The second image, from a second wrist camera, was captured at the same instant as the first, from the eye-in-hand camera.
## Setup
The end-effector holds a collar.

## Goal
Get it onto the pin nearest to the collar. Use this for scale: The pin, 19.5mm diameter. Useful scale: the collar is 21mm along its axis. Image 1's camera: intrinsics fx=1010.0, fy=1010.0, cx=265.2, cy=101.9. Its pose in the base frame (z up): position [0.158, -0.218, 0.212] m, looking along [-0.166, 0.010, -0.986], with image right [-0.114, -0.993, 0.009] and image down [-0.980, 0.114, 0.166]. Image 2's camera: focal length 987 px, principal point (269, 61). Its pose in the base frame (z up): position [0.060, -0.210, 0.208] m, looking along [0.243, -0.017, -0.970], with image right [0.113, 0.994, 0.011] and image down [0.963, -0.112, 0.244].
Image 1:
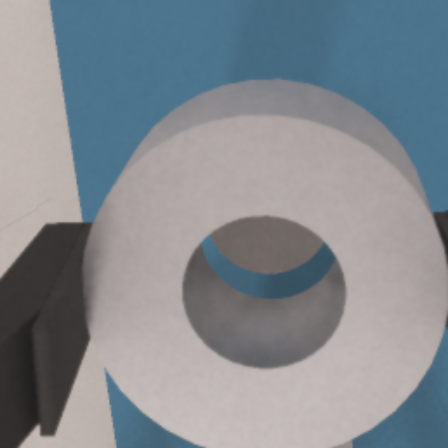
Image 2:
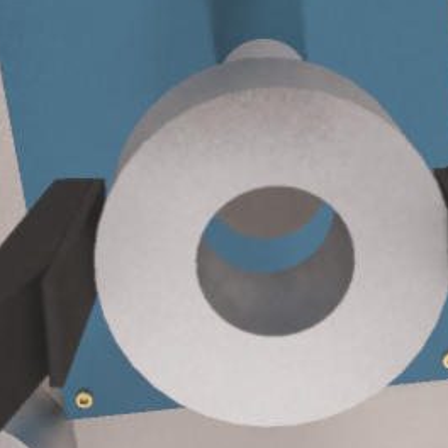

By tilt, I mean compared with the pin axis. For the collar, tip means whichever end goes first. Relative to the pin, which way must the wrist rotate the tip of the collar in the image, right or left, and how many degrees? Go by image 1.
Left, 3.2 degrees

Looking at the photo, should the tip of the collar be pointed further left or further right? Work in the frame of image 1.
It should be pointed further left.

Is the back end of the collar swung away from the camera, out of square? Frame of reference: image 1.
Yes

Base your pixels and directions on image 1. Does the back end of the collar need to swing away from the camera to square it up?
No
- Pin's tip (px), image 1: (268, 212)
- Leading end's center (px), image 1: (270, 233)
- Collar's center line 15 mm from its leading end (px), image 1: (265, 274)
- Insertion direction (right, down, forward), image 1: [-0.01, -0.17, 0.99]
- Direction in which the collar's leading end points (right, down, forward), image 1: [0.04, -0.23, 0.97]
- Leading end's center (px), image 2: (265, 207)
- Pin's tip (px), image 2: (265, 181)
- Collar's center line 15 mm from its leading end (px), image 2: (272, 245)
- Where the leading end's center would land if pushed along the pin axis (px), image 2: (265, 181)
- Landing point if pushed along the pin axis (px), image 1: (269, 213)
